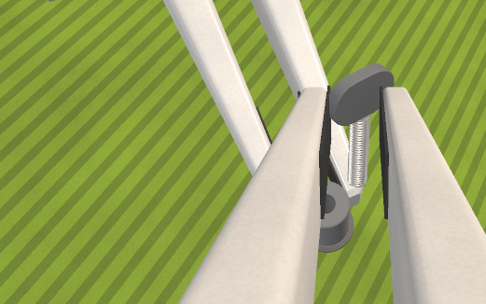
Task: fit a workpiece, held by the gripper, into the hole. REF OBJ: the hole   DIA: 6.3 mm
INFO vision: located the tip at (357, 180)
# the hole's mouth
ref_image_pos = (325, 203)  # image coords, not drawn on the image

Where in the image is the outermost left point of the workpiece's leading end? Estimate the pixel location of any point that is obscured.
(347, 180)
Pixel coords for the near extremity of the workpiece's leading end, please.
(357, 187)
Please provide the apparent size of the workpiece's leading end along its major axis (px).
19 px
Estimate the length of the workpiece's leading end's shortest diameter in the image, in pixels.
14 px
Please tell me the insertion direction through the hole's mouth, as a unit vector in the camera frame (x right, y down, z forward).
[-0.02, 0.51, 0.86]
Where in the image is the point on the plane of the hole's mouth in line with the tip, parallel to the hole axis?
(356, 187)
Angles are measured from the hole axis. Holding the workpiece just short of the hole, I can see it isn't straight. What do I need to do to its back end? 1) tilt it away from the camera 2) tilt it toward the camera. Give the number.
2
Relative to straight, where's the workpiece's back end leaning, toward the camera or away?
It's leaning away from the camera.
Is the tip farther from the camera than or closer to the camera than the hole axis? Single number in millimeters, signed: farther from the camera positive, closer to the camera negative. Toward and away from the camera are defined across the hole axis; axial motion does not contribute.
+4.9
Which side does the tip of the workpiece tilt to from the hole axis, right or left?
left
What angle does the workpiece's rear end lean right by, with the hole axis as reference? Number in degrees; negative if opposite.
+2
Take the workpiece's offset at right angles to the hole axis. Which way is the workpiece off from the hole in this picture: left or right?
right
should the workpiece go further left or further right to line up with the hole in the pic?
further left
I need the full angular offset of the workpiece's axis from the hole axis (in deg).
21°
